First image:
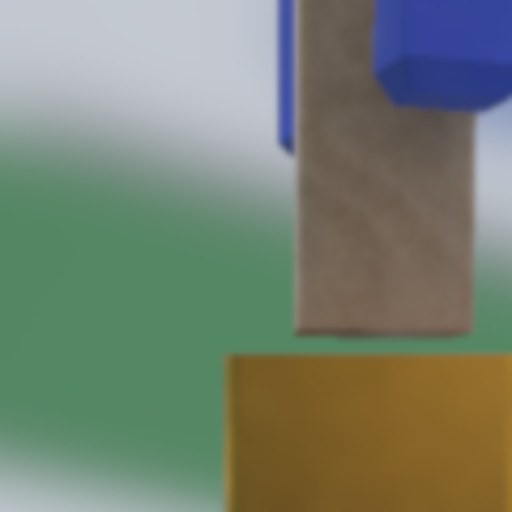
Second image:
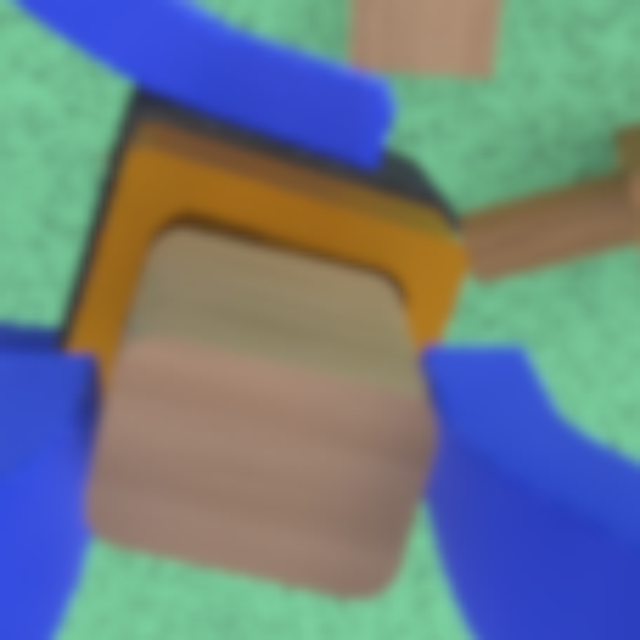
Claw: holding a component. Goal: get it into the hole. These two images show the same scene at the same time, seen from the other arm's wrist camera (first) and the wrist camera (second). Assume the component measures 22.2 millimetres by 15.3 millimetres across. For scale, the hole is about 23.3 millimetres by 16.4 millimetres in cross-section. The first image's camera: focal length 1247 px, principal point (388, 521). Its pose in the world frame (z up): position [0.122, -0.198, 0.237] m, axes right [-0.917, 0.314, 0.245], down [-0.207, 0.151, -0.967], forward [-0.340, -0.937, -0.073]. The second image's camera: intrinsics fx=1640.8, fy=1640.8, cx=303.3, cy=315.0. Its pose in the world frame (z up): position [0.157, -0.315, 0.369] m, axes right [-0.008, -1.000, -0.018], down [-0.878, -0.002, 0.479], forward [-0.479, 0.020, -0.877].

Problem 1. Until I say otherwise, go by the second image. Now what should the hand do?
Tilt the component's rear end 2 deg to the right, pivoting on its leading end. Turn it 4 deg clockwise, as seen from its rear end. Then guide it straight in.
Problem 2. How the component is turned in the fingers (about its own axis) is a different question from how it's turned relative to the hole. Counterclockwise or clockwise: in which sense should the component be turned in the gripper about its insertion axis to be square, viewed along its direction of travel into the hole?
Counterclockwise
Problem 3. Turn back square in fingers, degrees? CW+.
-15°
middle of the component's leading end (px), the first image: (378, 334)
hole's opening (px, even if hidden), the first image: (375, 364)
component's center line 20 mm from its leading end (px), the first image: (380, 109)
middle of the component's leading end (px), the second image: (261, 337)
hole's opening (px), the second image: (263, 327)
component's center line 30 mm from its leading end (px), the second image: (260, 457)
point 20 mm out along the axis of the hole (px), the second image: (273, 398)
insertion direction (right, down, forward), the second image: [-0.06, -0.26, 0.96]
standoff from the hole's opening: 2.7 mm
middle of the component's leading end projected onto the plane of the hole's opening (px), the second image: (260, 329)
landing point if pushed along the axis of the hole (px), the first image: (378, 364)
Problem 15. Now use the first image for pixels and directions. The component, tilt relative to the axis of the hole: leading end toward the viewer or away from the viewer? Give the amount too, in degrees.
away, 2 deg
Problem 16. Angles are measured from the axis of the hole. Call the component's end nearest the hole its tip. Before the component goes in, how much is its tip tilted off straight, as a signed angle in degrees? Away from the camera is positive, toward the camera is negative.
+2°
